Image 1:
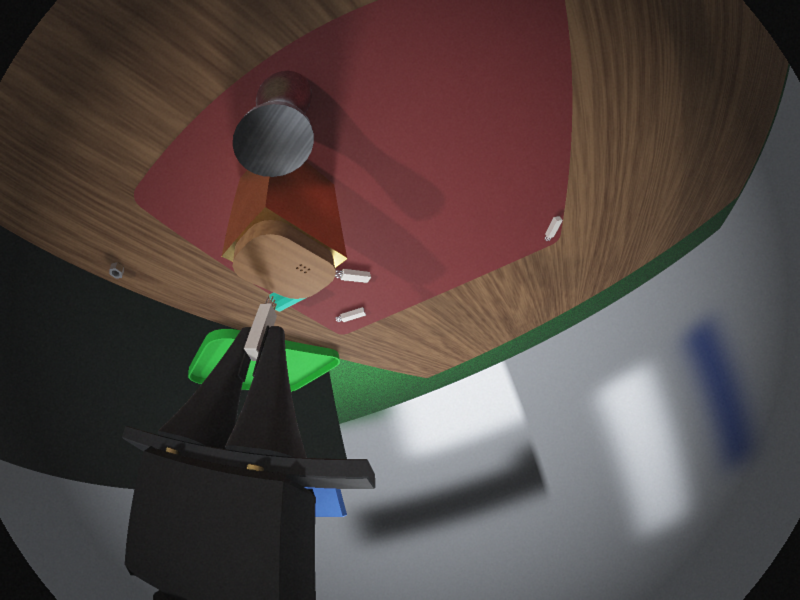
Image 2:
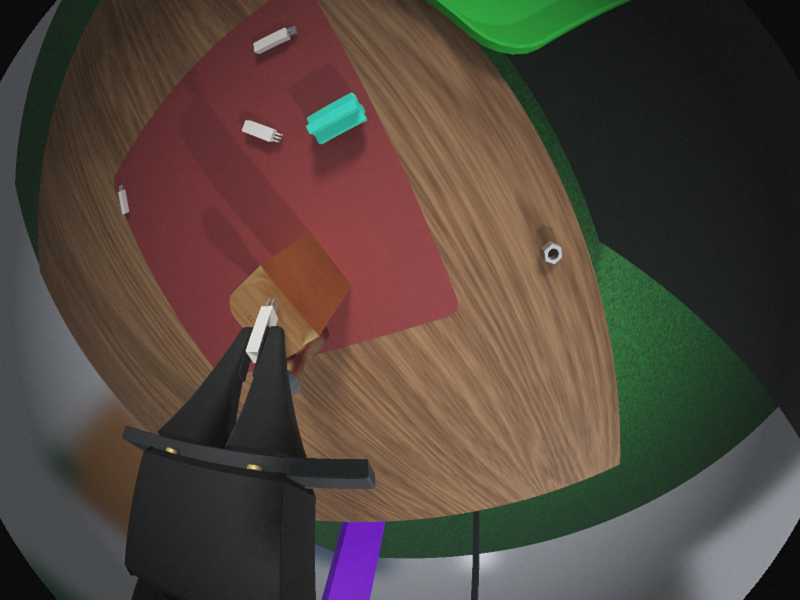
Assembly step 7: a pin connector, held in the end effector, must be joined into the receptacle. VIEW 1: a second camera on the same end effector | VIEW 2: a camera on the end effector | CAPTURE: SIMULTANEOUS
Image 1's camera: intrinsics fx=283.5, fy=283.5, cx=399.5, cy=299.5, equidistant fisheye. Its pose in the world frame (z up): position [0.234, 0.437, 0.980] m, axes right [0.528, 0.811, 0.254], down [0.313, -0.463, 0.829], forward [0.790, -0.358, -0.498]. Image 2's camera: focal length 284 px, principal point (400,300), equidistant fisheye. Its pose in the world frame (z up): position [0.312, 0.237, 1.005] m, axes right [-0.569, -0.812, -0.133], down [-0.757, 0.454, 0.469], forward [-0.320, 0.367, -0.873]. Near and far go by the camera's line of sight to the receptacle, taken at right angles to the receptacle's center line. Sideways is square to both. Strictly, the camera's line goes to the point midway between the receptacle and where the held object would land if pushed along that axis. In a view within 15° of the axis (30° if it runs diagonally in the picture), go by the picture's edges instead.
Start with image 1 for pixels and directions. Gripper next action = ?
Tilt the pin connector's back end 14.8° to the right and 11.9° away from the viewer, pivoting on its tip. Turn it 34.6° anticlockwise, as seen from its back end. Move the pin connector 15.8 mm to the right and 19.8 mm toward the viewer. Then push it straight in.
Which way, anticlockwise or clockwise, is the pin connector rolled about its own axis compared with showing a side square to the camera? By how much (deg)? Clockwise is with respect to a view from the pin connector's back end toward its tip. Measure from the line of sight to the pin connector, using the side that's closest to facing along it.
Hard to tell from this view: probably between 19.0° anticlockwise and 47.0° anticlockwise. I'd look again from closer, or from another side.
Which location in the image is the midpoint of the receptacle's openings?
(303,268)
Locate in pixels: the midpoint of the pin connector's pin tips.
(272,300)
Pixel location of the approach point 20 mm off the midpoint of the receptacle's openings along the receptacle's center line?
(306,305)
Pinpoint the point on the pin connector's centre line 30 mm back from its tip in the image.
(256,348)
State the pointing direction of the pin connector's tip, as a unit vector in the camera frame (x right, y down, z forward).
[-0.06, -0.69, 0.72]
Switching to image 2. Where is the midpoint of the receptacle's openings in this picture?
(251,320)
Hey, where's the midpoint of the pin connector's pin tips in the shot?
(273,302)
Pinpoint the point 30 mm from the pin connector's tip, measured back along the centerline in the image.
(257,350)
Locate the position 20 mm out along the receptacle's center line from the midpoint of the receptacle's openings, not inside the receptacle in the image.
(232,340)
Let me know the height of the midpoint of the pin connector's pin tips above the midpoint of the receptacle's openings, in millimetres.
3.2 mm
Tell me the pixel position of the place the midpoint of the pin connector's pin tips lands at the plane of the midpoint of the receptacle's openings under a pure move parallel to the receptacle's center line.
(276,299)
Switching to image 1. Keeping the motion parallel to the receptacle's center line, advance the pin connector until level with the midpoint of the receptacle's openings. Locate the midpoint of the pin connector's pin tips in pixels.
(272,295)
